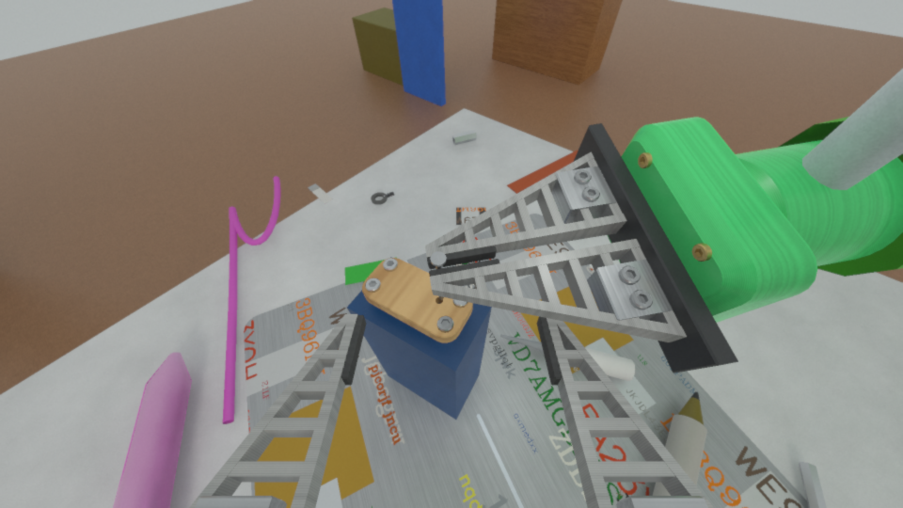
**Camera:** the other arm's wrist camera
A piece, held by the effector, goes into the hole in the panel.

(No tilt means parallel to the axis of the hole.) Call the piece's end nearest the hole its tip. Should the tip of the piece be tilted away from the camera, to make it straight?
No
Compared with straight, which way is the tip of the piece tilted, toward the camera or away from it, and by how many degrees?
Away from the camera, 7°
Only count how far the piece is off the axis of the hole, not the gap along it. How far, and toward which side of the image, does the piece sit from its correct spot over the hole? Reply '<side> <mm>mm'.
right 1.1mm
